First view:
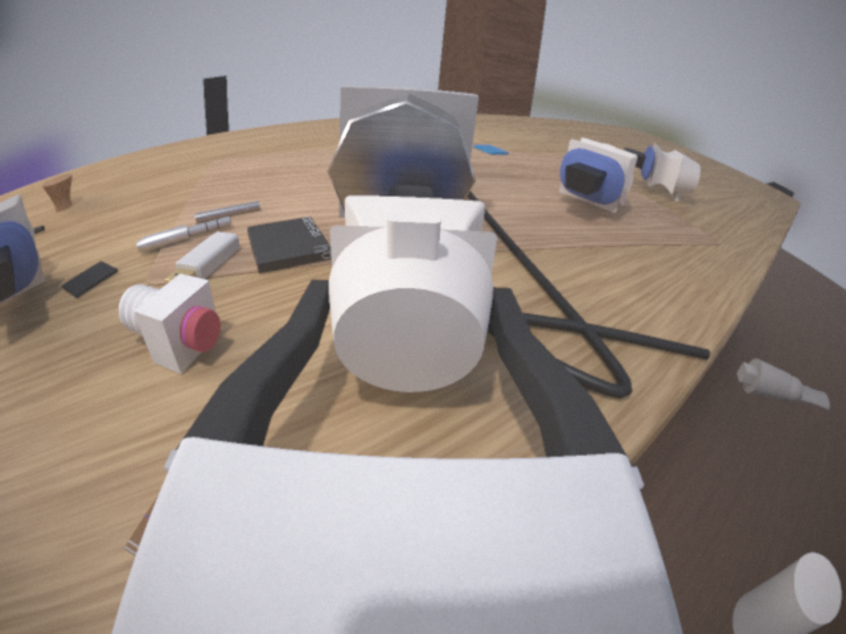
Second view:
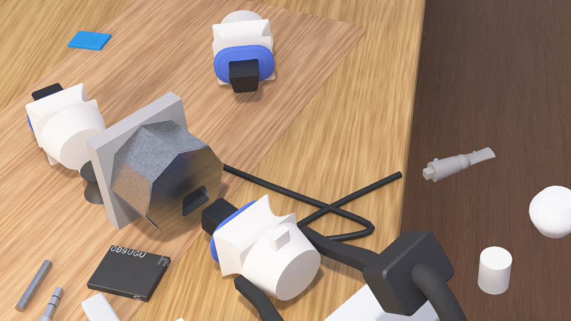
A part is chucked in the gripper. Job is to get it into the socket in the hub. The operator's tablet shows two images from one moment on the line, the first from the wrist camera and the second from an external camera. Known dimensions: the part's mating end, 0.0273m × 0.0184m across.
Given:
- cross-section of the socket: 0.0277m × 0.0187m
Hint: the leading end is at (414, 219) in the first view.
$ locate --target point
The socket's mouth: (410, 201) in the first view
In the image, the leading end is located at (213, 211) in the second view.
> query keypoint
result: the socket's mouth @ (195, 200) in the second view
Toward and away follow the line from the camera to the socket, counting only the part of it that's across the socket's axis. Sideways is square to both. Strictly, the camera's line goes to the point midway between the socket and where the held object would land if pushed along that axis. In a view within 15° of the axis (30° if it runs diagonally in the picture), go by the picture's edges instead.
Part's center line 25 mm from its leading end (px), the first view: (413, 241)
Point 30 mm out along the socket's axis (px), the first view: (408, 223)
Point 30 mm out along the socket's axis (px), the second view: (219, 218)
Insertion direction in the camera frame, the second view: [-0.68, -0.44, 0.58]
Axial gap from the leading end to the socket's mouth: 19 mm
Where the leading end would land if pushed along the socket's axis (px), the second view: (198, 200)
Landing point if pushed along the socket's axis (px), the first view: (414, 206)
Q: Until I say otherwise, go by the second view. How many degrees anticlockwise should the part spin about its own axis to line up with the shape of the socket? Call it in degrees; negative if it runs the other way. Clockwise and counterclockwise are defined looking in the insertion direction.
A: -1.7
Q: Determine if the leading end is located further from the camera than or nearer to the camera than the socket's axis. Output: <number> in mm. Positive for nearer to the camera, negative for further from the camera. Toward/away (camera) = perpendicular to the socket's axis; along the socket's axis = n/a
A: -3
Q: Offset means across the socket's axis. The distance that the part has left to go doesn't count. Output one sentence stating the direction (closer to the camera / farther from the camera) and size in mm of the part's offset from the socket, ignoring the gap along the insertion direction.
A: The part is 3 mm farther from the camera.
